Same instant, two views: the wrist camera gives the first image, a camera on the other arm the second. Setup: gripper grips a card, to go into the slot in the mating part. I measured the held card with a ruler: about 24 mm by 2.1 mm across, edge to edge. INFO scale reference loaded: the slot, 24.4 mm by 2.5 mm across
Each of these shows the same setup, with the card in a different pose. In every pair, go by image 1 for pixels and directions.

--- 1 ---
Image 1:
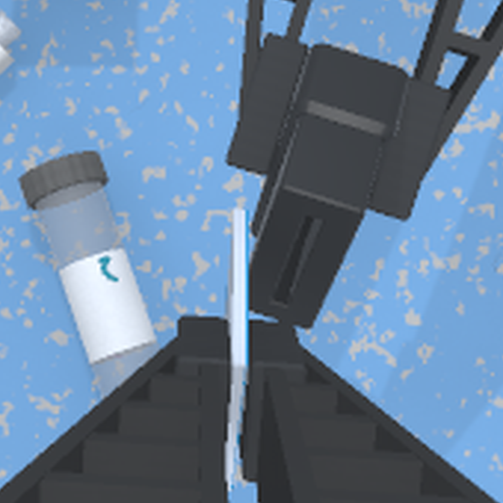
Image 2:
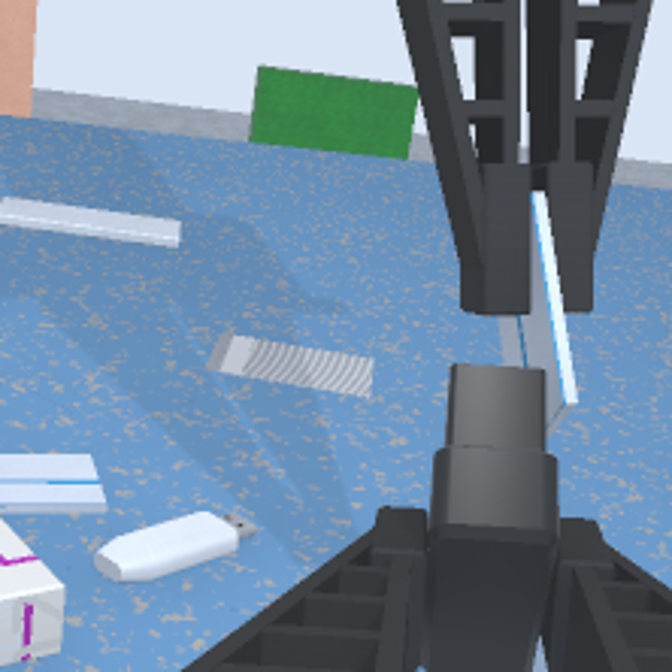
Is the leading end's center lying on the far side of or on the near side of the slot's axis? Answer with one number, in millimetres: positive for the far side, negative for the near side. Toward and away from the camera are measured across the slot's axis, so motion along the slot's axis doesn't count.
1.3
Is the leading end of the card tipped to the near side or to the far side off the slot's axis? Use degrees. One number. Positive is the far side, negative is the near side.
18.0
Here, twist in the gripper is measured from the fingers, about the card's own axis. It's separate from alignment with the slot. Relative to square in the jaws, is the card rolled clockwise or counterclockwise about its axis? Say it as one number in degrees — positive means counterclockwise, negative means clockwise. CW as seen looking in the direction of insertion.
0.0
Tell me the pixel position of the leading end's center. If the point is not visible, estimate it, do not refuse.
[235, 272]
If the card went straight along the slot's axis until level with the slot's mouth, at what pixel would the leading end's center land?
[241, 252]

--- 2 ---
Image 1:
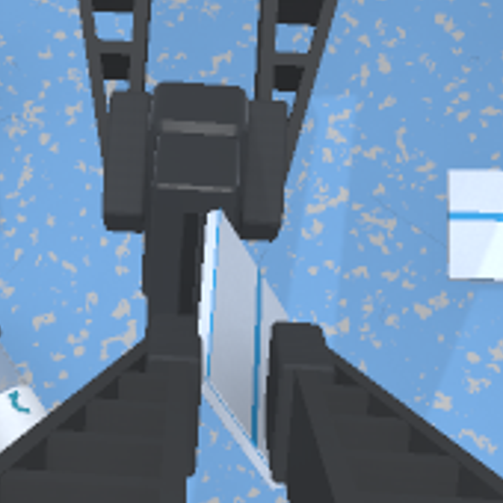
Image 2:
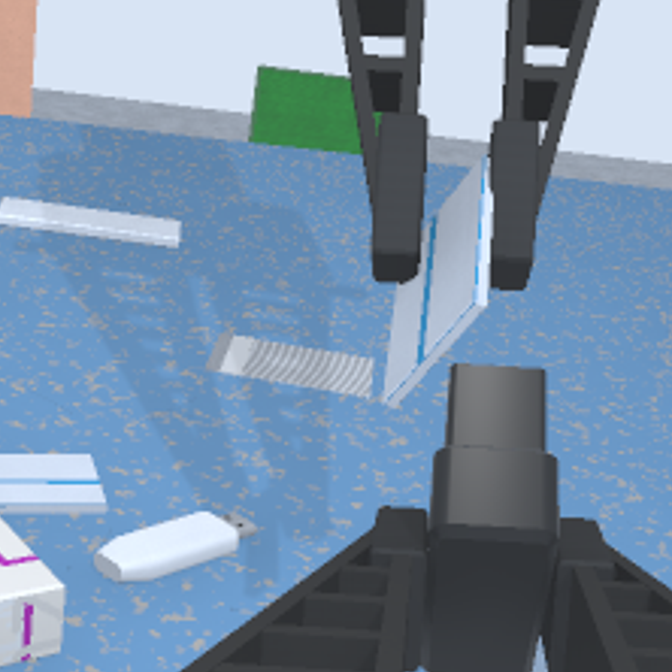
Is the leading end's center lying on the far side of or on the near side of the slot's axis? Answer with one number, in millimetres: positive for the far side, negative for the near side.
-8.7
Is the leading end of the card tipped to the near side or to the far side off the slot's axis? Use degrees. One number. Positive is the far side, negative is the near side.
-5.1
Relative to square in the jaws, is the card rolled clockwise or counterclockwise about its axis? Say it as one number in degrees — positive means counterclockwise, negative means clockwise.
29.3
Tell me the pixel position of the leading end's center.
[249, 265]
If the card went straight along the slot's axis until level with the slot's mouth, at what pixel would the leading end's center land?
[249, 234]

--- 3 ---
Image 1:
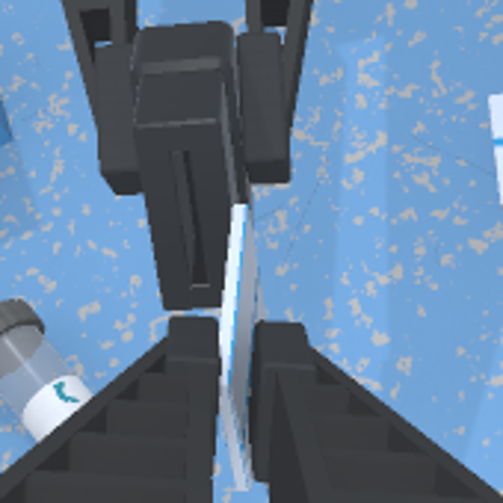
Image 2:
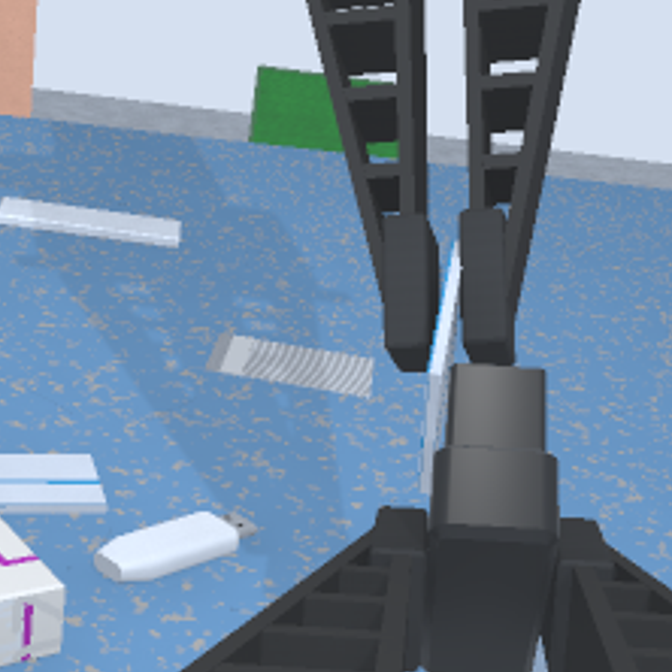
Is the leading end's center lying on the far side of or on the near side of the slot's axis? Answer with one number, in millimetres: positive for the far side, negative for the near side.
3.5
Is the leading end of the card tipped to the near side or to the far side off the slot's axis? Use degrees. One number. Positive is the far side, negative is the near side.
-9.9
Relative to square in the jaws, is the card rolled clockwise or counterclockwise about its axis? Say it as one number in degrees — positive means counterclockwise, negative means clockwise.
11.1
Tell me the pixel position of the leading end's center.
[250, 260]
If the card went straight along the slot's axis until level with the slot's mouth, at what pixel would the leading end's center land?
[250, 242]

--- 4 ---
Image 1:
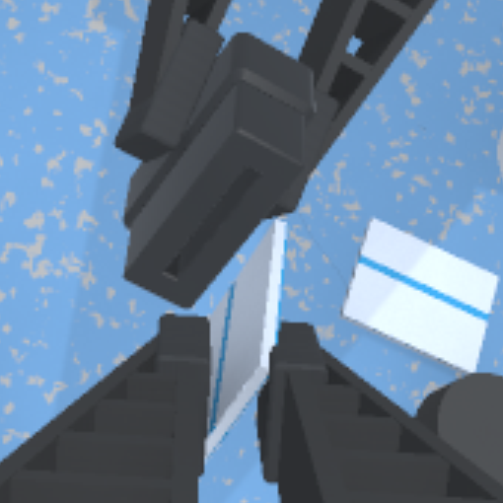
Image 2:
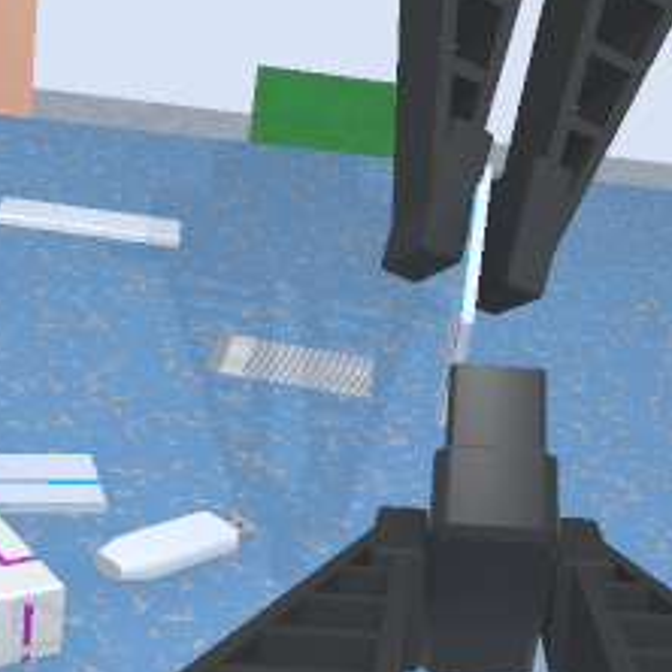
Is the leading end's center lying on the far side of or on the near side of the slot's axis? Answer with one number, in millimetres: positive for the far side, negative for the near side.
1.4
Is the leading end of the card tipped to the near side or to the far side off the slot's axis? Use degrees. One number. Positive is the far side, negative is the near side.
1.7
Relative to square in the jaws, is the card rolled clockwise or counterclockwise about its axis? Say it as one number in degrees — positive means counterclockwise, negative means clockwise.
-22.9
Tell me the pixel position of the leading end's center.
[244, 277]
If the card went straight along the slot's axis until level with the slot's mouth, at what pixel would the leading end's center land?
[246, 234]

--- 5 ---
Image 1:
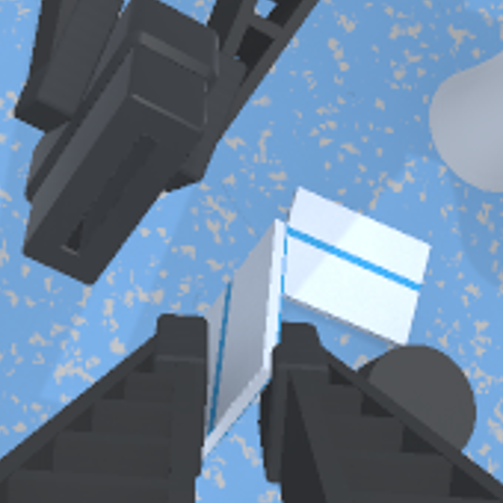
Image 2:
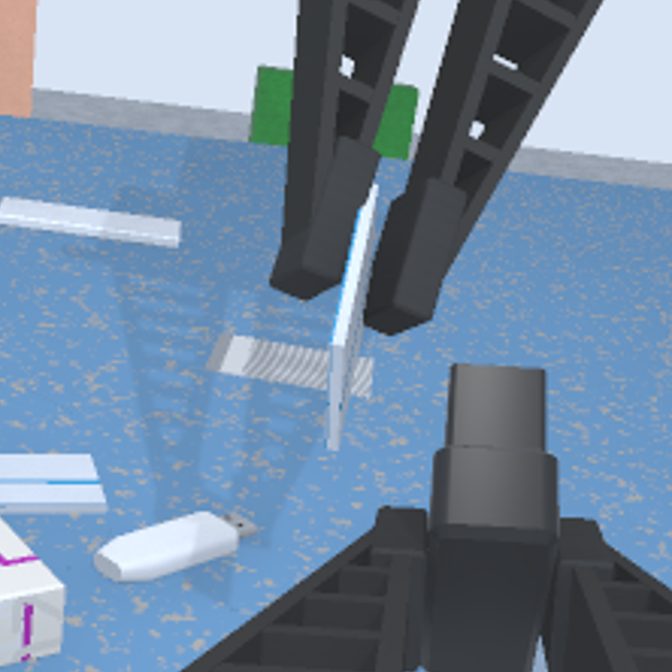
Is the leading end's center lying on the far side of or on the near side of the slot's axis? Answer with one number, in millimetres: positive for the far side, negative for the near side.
9.1
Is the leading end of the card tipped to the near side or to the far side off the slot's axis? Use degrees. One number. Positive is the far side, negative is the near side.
1.8
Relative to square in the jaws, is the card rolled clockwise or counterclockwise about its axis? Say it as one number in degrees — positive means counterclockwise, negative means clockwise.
-24.8
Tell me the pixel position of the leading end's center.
[241, 276]
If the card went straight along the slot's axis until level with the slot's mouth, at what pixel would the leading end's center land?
[241, 254]

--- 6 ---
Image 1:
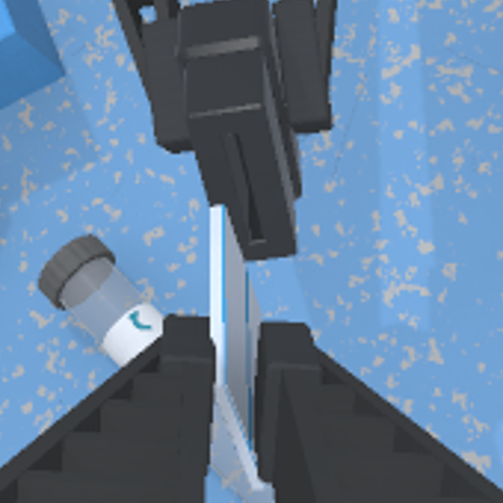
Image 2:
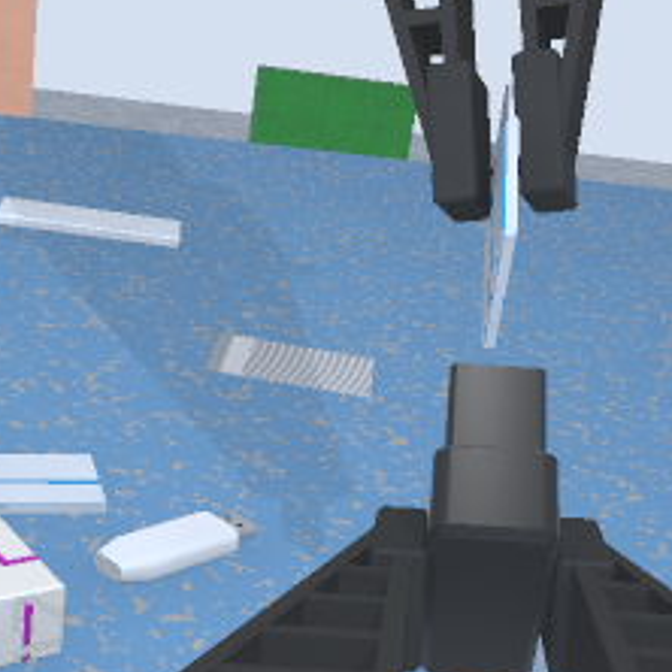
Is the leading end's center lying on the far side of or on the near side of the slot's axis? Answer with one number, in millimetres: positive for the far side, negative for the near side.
-6.8
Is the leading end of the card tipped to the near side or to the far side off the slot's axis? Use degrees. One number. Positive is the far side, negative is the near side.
0.0
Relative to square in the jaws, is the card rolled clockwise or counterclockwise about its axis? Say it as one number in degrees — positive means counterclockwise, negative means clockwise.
17.6
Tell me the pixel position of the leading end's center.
[236, 261]
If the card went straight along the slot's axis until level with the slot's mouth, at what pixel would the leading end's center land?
[234, 159]
